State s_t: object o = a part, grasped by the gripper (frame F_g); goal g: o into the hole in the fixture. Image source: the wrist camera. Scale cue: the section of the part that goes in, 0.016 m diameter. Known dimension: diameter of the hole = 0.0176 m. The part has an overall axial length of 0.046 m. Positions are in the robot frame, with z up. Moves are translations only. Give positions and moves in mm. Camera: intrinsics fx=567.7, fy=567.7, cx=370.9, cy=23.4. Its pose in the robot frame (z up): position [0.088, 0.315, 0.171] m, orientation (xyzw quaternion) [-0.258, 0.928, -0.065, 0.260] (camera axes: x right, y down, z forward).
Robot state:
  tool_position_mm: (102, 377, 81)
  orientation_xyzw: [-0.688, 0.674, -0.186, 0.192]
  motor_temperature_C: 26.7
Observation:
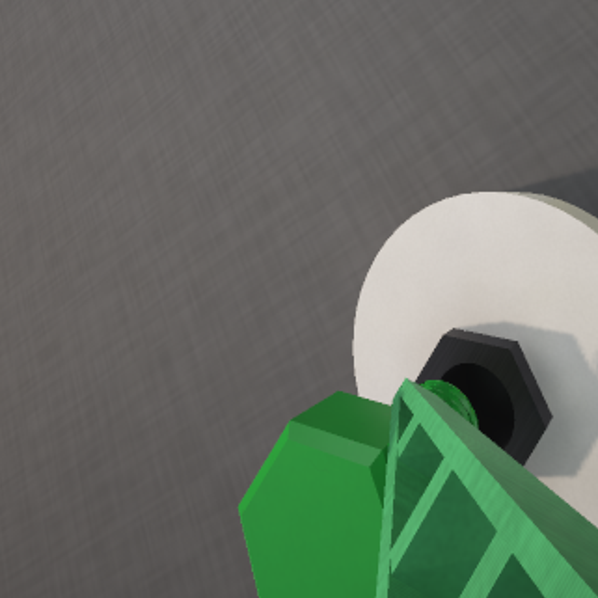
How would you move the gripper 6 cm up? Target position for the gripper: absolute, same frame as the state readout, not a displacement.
(102, 377, 141)
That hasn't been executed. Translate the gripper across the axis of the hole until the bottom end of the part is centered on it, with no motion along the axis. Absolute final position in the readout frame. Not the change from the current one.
(99, 376, 81)
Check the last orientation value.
[-0.688, 0.674, -0.186, 0.192]
